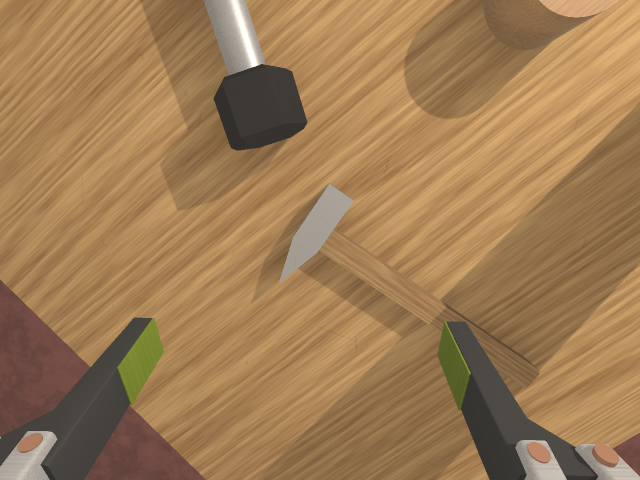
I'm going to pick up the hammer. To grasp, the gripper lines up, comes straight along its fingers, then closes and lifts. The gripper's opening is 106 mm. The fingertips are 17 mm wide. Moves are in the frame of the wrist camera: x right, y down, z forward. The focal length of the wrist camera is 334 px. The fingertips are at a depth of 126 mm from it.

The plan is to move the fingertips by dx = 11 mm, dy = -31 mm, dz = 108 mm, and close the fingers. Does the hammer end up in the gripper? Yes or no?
No
